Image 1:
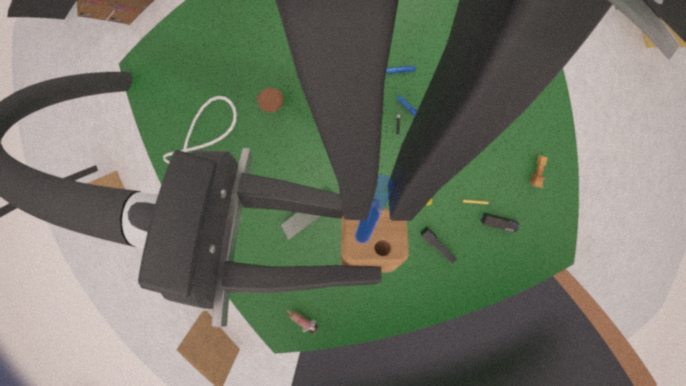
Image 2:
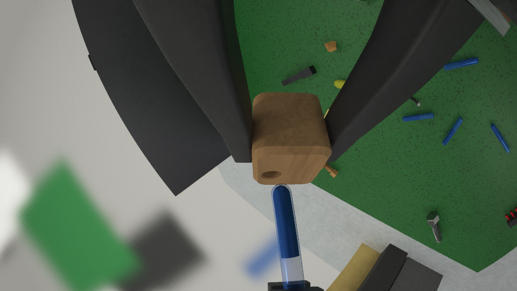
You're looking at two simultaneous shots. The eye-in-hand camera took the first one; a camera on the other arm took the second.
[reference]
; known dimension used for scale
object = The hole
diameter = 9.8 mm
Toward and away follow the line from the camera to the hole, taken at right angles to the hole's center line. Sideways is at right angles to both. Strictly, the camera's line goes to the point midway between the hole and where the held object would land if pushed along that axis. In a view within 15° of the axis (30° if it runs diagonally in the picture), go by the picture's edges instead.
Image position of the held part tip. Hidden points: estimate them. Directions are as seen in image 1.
(361, 239)
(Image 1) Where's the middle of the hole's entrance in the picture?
(382, 247)
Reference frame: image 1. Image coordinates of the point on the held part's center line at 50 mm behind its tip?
(381, 187)
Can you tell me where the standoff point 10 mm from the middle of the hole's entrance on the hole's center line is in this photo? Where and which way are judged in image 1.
(385, 242)
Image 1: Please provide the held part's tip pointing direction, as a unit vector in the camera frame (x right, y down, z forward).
[-0.09, 0.54, 0.84]
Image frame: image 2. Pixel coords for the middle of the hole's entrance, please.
(271, 175)
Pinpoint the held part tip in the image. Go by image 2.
(279, 184)
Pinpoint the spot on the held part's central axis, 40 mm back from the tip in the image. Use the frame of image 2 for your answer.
(293, 281)
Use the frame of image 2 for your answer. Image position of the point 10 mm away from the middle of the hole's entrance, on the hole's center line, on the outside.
(272, 195)
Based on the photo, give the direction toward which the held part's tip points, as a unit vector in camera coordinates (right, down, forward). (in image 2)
[-0.11, -0.89, 0.45]
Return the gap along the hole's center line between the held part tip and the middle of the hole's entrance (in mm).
9.2 mm
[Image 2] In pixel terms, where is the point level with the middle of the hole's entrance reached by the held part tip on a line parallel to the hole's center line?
(278, 163)
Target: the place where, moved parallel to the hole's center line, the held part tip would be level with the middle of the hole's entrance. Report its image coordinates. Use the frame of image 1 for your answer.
(359, 243)
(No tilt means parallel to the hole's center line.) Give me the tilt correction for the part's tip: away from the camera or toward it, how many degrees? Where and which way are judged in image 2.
Away from the camera, 4.9°
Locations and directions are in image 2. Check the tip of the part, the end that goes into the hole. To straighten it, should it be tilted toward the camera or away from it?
Away from it
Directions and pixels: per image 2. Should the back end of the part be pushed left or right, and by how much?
Left, 6.0°
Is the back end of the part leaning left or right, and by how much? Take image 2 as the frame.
Right, 6.0°
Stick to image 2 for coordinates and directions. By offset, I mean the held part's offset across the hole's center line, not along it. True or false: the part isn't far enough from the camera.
True
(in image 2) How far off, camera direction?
13.1 mm too close to the camera.
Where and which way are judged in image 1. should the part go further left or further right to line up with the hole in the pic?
further right
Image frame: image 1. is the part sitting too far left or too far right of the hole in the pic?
too far left
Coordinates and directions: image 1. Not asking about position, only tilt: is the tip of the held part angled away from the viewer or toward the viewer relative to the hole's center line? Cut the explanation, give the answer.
Toward
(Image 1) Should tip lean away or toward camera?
away
